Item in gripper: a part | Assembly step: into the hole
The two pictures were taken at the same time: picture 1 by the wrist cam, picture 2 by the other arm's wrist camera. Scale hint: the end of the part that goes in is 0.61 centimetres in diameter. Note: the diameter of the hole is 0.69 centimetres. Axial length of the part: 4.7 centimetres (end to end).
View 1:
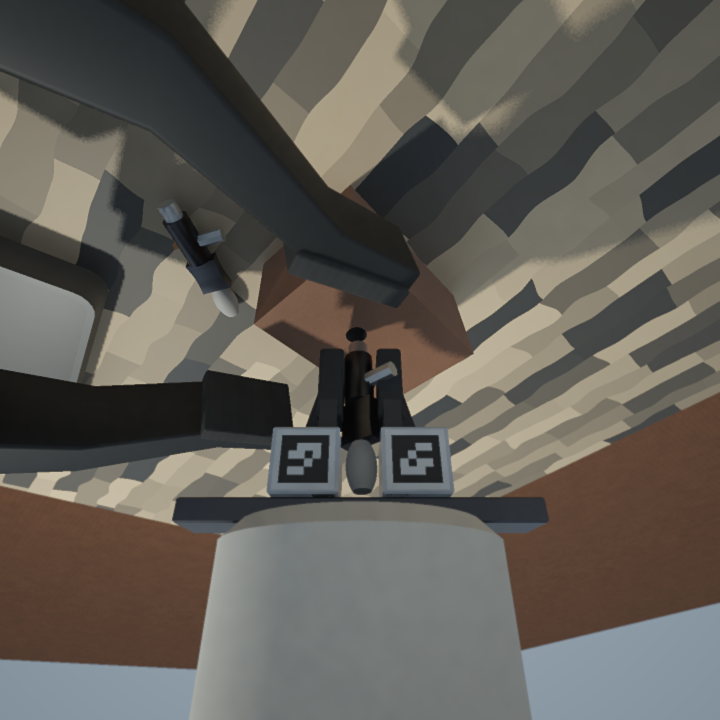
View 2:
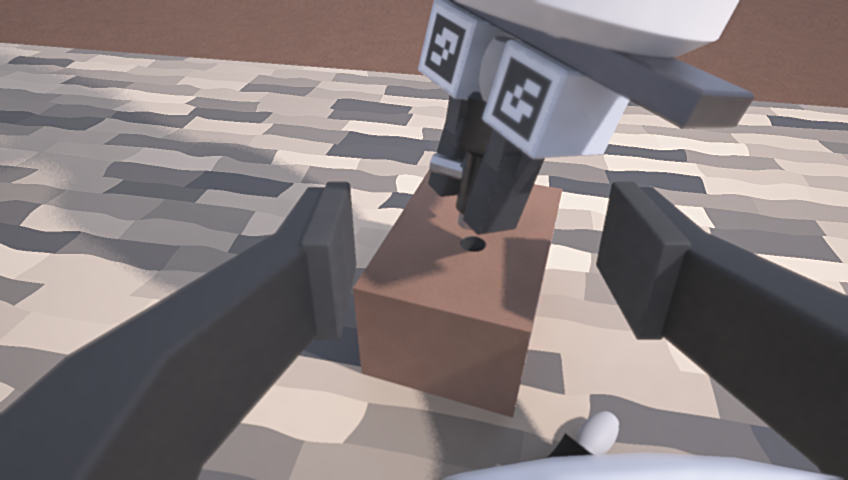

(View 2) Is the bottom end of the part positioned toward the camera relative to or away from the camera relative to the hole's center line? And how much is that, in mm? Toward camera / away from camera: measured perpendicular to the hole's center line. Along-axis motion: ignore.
1.2 mm toward
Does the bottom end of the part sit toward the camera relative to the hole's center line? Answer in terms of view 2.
Yes
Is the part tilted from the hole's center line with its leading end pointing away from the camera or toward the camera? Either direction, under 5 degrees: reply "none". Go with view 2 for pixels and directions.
none
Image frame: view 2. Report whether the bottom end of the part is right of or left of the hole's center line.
Left
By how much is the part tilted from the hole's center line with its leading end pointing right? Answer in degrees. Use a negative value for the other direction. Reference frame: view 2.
-6
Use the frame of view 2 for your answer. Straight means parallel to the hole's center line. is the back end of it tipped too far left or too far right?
right
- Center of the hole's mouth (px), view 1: (356, 335)
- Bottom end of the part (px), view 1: (358, 346)
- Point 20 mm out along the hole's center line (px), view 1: (360, 380)
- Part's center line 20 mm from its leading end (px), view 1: (359, 399)
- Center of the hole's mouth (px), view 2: (473, 243)
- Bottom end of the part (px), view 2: (468, 223)
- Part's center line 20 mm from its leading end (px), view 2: (482, 156)
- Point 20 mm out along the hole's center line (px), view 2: (478, 181)
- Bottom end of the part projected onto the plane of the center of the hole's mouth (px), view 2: (466, 246)
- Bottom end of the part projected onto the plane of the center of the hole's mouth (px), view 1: (356, 330)
